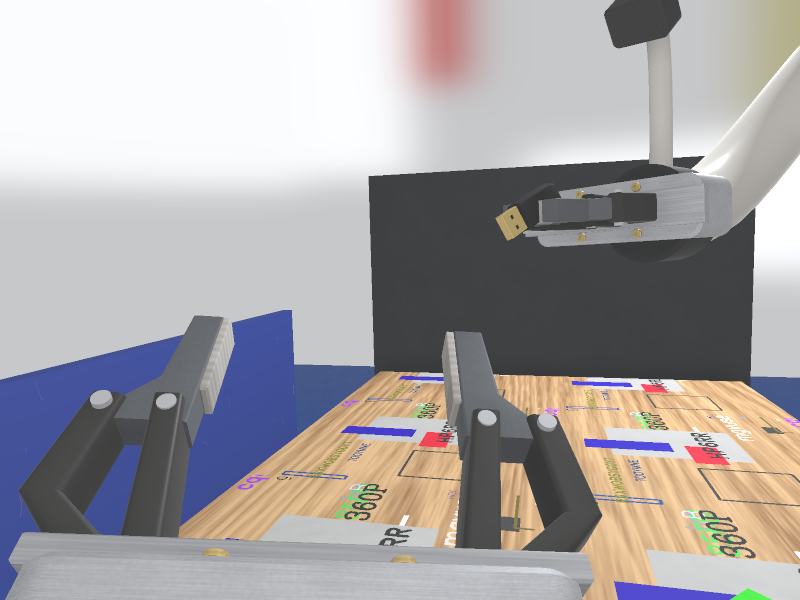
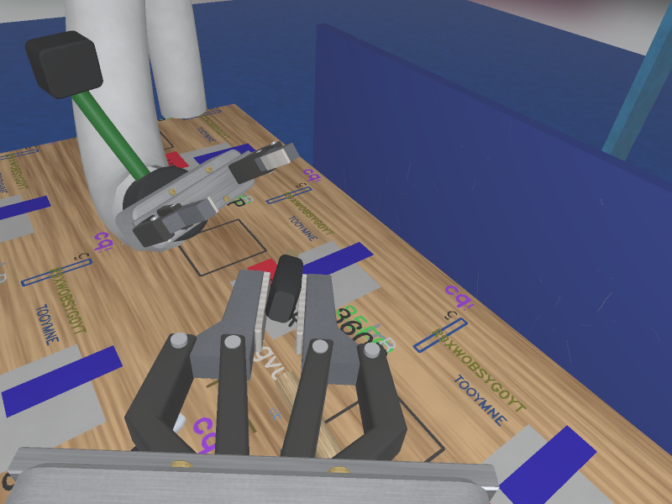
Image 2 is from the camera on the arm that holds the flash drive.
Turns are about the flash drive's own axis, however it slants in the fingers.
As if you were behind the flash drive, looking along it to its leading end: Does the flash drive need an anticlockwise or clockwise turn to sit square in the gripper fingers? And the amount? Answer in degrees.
14 deg anticlockwise

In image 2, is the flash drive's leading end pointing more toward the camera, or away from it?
Away

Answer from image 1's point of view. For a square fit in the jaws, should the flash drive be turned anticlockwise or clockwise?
Clockwise

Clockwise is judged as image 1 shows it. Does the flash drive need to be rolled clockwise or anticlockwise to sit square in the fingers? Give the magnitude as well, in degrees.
14 deg clockwise
